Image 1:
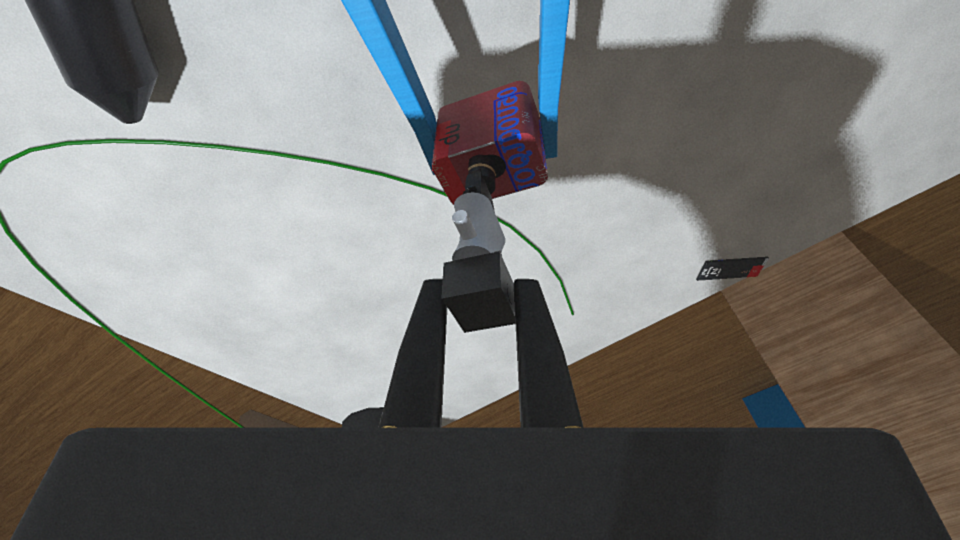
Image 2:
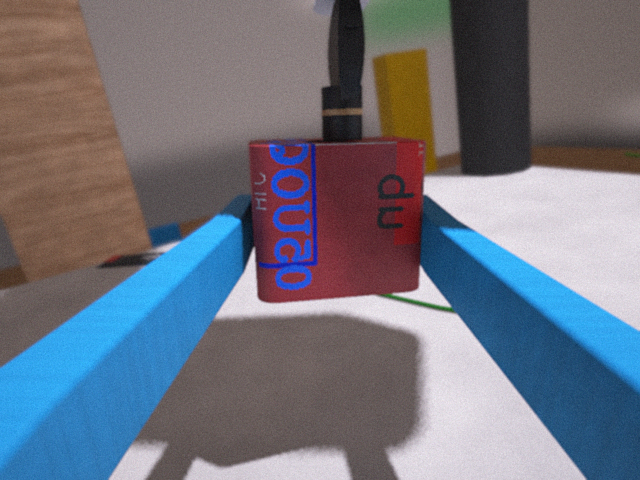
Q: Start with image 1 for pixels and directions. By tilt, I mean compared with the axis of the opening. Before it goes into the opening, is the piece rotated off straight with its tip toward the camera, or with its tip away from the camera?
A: It's rotated with its tip toward the camera.

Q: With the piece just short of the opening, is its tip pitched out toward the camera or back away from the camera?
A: Out toward the camera

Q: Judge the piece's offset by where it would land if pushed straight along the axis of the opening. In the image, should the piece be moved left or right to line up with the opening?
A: Right

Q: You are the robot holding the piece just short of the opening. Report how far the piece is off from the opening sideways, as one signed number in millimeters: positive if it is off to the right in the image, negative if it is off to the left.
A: -3.5 mm

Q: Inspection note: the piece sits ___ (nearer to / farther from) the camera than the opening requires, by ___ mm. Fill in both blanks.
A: Nearer to, 0.9 mm

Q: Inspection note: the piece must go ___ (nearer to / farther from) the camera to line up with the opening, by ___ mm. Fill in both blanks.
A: Farther from, 0.9 mm

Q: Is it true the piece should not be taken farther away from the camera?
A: No
